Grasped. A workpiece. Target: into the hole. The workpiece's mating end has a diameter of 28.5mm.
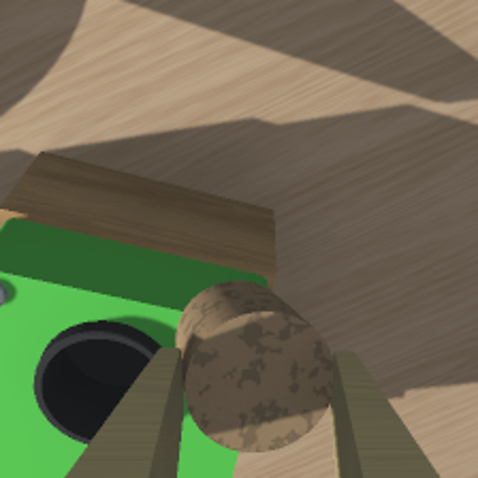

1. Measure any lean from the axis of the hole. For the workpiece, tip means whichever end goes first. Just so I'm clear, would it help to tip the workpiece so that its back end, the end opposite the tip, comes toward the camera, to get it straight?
No

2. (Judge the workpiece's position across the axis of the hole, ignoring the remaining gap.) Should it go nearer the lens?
No

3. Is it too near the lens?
Yes

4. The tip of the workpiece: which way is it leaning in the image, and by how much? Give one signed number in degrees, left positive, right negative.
11°

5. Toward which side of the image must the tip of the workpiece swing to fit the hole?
Right

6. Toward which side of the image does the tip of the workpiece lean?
Left

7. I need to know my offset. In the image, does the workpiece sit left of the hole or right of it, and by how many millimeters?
Right of it, 26.7 mm

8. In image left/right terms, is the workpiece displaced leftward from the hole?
No

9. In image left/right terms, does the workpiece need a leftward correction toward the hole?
Yes
